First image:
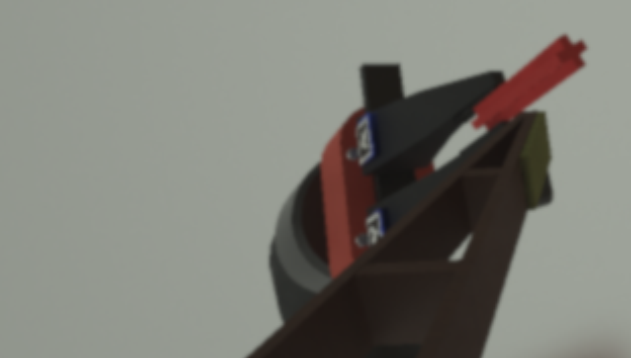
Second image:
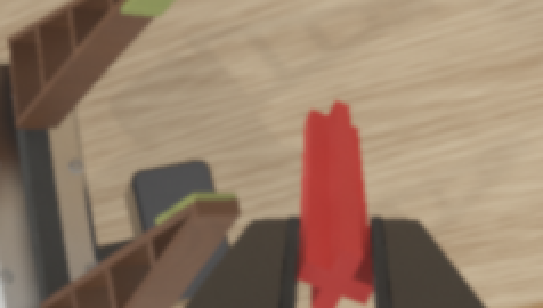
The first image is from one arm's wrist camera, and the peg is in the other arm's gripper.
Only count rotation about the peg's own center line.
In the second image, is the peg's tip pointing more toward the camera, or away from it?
away
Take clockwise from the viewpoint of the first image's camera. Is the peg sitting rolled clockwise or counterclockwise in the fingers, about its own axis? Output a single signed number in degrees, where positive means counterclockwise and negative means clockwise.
24.2
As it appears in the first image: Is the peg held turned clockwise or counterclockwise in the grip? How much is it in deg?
24.2° counterclockwise
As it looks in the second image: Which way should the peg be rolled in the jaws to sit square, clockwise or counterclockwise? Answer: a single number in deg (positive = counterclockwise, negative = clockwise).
24.2
